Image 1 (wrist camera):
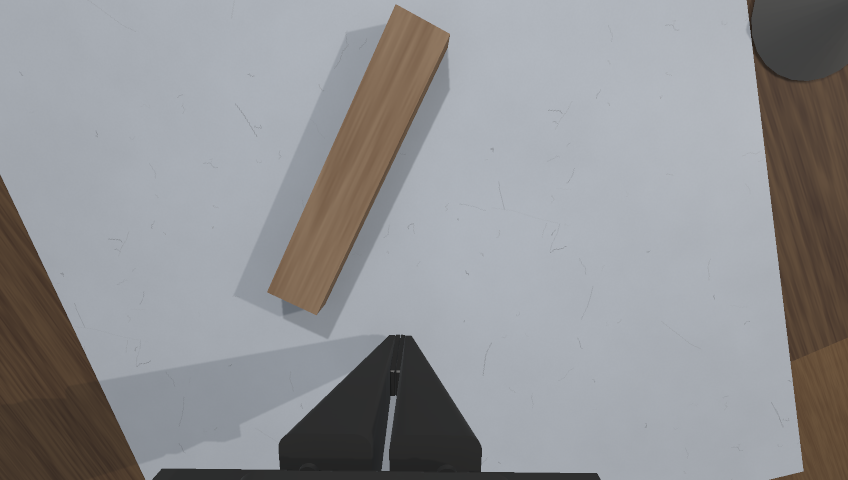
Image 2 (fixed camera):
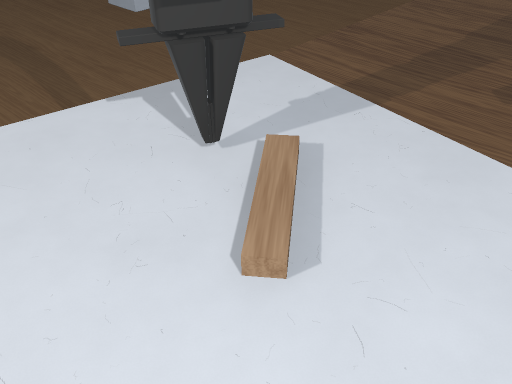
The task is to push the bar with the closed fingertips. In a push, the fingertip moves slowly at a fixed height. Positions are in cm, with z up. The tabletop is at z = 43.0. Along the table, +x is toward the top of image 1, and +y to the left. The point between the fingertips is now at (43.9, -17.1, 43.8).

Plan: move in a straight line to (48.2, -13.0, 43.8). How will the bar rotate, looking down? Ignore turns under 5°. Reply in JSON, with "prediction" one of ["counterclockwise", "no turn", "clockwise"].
{"prediction": "clockwise"}

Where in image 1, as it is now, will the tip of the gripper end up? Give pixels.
(312, 260)
